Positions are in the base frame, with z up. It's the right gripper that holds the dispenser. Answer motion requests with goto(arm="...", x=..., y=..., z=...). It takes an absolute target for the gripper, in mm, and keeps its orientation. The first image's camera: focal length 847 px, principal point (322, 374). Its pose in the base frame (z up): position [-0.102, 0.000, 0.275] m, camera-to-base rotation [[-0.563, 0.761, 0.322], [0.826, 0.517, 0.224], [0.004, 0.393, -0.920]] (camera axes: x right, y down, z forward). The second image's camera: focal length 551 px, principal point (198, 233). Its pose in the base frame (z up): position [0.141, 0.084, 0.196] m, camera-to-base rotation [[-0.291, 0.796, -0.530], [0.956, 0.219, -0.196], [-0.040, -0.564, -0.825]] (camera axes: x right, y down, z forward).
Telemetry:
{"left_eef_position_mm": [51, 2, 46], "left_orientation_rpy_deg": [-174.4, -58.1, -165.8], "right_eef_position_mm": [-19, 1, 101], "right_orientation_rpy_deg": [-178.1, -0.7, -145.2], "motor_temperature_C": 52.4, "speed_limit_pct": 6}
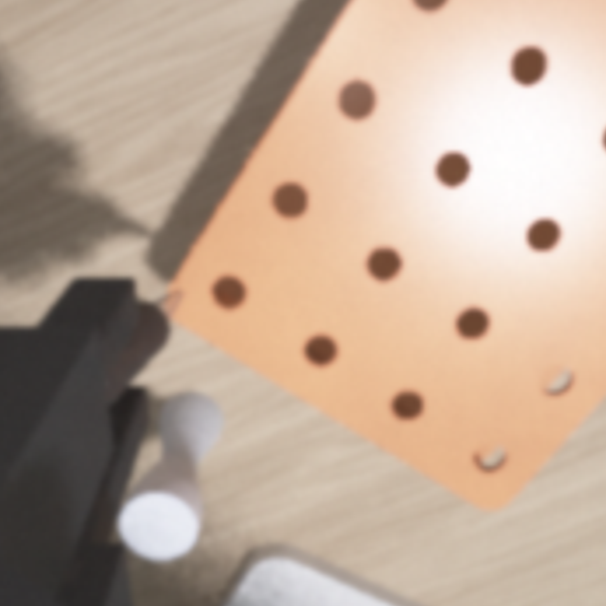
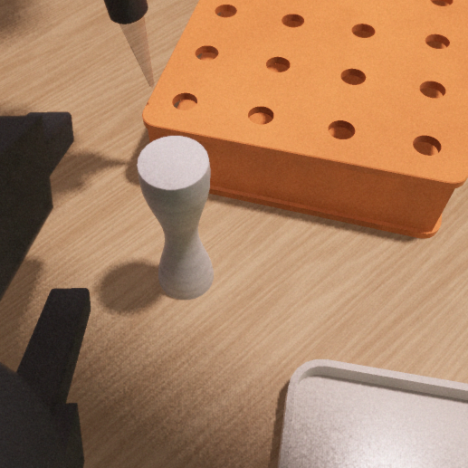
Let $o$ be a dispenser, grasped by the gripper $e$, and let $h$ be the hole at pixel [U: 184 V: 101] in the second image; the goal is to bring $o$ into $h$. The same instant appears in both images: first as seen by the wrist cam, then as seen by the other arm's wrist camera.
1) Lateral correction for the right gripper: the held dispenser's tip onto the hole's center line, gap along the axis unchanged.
goto(arm="right", x=-23, y=13, z=101)
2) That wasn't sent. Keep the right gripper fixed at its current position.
goto(arm="right", x=-19, y=1, z=101)
